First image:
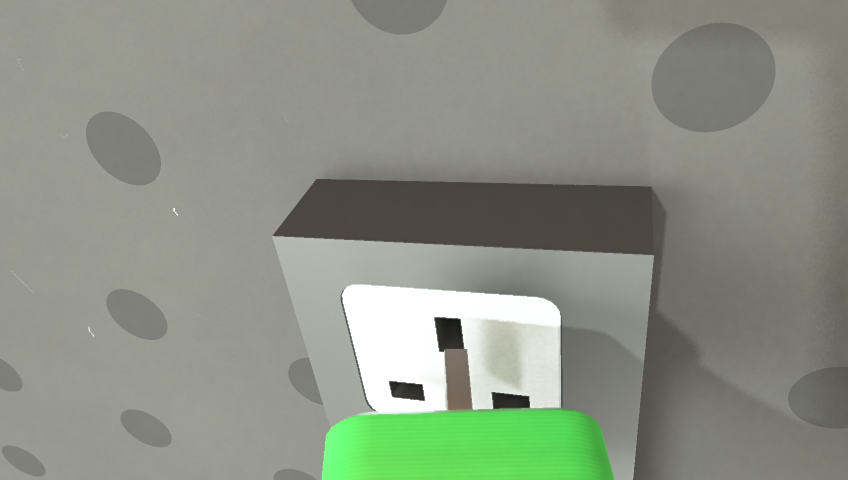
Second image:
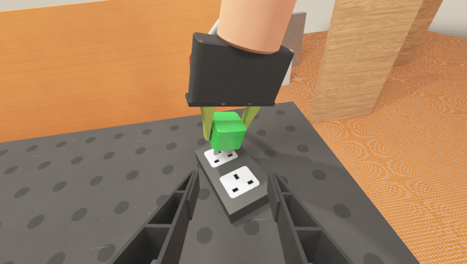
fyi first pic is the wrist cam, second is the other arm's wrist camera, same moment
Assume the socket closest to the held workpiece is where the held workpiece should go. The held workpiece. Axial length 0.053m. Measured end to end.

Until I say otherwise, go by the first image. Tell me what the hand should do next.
Tilt the held workpiece's back end 17° left and 3° to the near side, pivoting on its tip. Twist it 8° counterclockwise, as seen from its back end. Shift the held workpiece 1.4 mm left and 2.6 mm to the far side. Then push it straight in.
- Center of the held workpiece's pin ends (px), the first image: (453, 386)
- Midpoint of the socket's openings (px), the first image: (453, 363)
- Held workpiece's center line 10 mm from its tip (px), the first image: (457, 434)
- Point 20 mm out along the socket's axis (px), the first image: (428, 445)
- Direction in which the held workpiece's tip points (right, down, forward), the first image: [-0.02, -0.67, 0.74]
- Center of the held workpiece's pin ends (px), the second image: (220, 149)
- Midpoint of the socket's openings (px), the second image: (220, 154)
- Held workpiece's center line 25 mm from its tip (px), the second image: (223, 136)
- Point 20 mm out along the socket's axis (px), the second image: (219, 144)
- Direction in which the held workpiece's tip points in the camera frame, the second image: [-0.22, 0.75, 0.63]
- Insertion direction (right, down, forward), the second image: [0.08, 0.76, 0.65]
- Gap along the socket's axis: 7.7 mm
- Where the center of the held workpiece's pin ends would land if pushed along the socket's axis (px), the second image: (221, 152)
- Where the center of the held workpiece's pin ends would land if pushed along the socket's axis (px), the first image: (462, 357)
